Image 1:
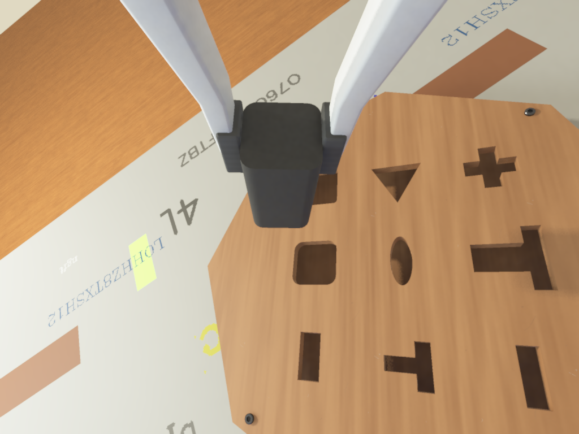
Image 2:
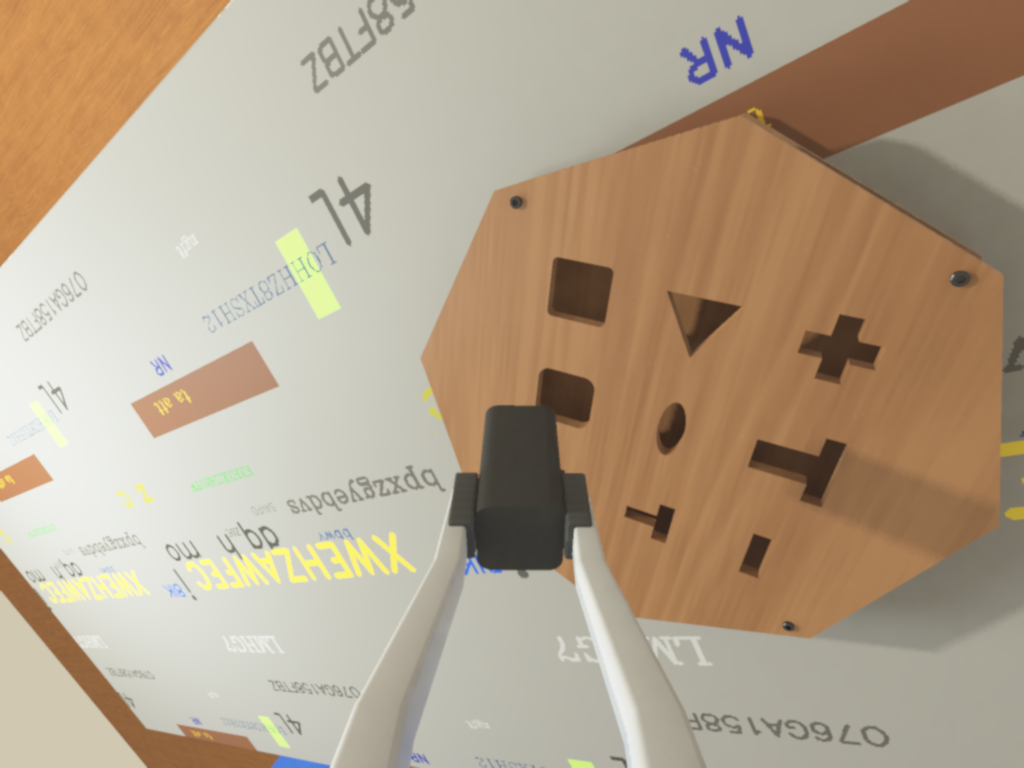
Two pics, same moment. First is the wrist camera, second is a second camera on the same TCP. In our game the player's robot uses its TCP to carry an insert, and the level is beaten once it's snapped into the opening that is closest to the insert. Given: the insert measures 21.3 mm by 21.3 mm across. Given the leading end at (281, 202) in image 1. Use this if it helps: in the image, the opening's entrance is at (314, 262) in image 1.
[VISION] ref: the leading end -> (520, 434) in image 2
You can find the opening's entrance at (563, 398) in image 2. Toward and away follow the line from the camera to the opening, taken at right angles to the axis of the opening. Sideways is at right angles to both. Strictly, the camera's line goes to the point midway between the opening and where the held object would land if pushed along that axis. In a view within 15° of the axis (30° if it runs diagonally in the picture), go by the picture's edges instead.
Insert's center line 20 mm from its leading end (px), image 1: (281, 177)
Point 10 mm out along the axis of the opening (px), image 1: (307, 256)
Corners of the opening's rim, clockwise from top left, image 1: (295, 242), (336, 240), (335, 284), (291, 284)
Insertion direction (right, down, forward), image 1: [0.37, 0.40, 0.84]
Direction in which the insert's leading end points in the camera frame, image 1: [-0.02, 0.38, 0.93]
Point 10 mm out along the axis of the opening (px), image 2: (554, 410)
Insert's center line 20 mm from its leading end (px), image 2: (520, 477)
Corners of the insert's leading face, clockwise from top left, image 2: (484, 405), (556, 405), (553, 461), (486, 461)
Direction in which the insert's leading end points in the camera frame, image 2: [0.02, -0.51, 0.86]
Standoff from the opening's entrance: 46 mm
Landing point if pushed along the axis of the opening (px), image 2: (568, 373)
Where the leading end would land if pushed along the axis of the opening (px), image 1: (316, 241)

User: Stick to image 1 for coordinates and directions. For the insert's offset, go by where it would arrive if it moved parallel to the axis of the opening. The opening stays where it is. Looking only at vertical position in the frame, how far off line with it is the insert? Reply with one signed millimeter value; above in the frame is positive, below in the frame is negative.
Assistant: +11 mm

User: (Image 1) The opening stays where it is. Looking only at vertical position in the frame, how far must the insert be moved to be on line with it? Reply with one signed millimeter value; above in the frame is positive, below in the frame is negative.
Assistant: -11 mm

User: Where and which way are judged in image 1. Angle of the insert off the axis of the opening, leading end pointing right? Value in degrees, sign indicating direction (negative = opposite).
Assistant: -23

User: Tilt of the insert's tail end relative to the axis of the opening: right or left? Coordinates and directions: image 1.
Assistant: Right

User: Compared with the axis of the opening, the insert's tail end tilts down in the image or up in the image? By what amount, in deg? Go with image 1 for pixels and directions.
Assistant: 3 deg down

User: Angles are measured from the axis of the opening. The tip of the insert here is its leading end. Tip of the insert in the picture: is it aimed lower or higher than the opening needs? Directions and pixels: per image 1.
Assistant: higher

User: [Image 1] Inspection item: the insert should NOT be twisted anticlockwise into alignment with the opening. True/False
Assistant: True

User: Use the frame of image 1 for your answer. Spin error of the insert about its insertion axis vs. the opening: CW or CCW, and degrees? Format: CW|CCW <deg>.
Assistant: CCW 4
